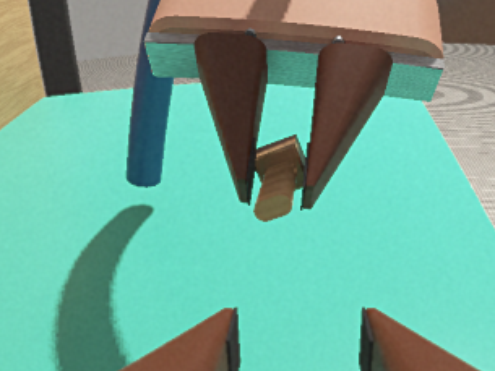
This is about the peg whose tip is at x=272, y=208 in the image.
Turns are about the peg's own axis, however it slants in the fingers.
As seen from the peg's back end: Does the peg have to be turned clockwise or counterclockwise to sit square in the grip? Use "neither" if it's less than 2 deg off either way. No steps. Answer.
counterclockwise

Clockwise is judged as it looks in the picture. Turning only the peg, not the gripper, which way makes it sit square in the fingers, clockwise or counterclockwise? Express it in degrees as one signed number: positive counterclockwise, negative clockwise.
-26

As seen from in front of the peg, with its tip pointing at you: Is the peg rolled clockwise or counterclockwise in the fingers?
counterclockwise

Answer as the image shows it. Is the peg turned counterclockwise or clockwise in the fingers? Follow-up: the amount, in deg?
counterclockwise, 26 deg

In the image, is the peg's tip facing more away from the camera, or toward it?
toward
